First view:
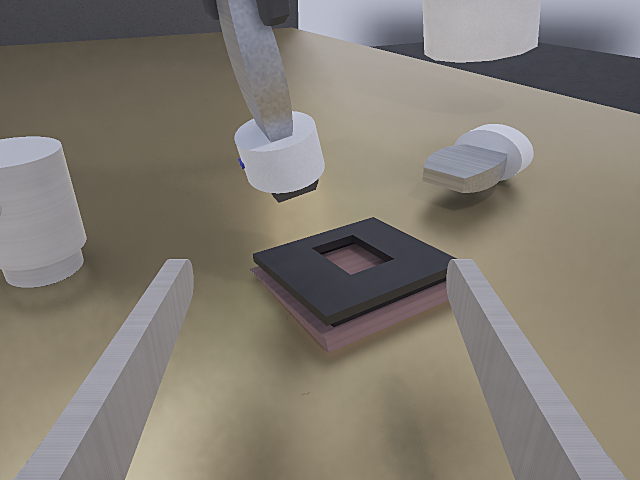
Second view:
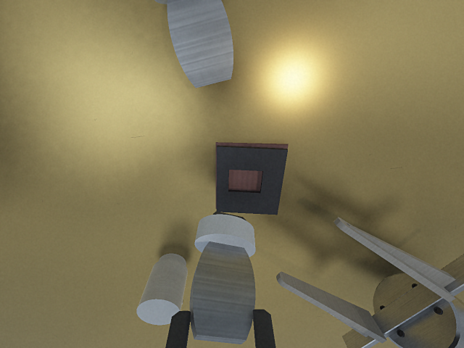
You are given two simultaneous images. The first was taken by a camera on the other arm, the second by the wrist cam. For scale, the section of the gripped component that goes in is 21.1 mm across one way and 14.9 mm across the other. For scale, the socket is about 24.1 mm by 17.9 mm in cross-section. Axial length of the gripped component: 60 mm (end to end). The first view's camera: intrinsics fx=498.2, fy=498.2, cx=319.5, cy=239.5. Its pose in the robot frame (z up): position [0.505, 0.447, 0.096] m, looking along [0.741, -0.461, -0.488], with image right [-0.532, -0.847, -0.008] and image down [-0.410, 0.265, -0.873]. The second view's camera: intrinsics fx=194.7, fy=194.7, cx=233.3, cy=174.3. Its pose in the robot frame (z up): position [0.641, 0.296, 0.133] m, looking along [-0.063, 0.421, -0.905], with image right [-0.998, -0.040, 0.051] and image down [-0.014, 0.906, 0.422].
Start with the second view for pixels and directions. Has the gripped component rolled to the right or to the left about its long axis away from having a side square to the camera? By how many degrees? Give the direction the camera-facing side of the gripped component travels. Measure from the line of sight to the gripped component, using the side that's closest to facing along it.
13° right
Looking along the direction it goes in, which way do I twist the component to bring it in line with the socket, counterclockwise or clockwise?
Twist it 14° counterclockwise.
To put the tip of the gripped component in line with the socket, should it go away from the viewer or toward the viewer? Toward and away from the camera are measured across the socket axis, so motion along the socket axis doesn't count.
Toward
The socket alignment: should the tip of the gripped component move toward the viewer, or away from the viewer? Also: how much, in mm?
16 mm toward
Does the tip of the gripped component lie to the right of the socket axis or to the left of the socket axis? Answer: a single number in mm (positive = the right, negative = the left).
-12
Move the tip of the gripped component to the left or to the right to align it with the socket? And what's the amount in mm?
12 mm right
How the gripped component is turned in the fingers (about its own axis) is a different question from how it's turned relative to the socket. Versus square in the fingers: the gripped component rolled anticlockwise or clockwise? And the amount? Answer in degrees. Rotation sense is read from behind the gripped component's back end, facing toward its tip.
16° clockwise
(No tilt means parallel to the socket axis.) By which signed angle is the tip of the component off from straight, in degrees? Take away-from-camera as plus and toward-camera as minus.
-12°
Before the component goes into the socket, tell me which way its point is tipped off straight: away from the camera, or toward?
Toward
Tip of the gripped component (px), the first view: [290, 186]
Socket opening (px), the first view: [351, 253]
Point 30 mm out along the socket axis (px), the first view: [349, 169]
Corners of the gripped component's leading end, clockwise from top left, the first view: [266, 182], [300, 170], [315, 189], [278, 203]
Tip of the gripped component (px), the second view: [227, 220]
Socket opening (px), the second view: [245, 181]
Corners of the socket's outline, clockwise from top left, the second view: [229, 169], [263, 171], [260, 193], [228, 191]
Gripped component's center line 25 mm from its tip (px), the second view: [224, 256]
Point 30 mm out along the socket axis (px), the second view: [246, 204]
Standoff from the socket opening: 25 mm
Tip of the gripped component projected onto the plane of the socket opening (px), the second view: [228, 199]
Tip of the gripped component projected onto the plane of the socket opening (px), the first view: [295, 254]
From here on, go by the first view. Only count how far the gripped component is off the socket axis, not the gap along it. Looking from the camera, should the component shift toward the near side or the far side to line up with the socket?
Near side
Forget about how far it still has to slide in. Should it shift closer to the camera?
Yes
